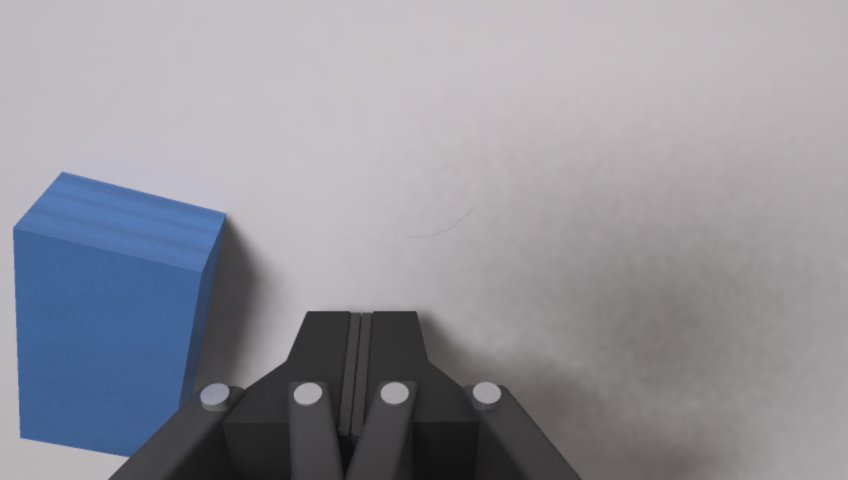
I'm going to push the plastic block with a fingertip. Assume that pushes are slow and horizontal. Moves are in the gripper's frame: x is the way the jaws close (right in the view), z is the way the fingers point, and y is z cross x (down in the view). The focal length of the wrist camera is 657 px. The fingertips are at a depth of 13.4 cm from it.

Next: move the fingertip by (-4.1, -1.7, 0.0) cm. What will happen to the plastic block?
It slides, and turns counterclockwise by about 20° (seen from above).
